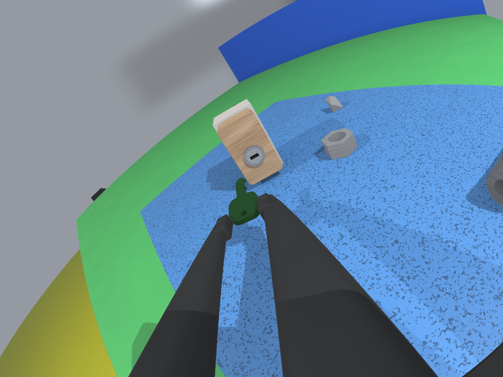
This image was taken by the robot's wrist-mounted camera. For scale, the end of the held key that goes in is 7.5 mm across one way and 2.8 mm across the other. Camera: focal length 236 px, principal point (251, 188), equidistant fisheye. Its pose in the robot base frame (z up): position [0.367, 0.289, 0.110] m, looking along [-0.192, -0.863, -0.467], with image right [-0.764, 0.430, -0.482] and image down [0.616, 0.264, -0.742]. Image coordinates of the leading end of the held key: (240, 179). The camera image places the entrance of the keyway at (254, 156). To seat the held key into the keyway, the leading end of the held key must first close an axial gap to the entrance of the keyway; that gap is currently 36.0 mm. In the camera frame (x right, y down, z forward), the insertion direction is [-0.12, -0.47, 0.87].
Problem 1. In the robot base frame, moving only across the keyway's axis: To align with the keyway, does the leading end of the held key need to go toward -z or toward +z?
-z
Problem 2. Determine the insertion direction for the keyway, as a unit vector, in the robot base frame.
[-0.37, -0.93, 0.00]
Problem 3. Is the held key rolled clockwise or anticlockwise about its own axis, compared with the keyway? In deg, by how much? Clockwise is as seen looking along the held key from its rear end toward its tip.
Unclear from this view: probably between 18 degrees clockwise and 11 degrees anticlockwise. A closer look or another angle would help.
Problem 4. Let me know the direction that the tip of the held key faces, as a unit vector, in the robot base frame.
[-0.45, -0.87, 0.18]
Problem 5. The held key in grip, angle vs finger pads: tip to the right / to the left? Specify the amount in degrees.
6 degrees right
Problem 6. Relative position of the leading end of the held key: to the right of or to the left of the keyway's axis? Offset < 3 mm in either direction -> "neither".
Left
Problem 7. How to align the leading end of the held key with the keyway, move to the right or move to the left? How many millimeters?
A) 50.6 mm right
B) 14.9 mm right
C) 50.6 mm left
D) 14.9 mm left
B
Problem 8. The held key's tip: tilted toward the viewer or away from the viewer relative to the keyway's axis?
Toward
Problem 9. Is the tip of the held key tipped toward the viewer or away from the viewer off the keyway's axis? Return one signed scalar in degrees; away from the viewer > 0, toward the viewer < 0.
-11
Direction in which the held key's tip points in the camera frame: [-0.12, -0.64, 0.76]
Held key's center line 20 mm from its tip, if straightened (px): (243, 193)
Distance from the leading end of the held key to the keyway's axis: 14.9 mm
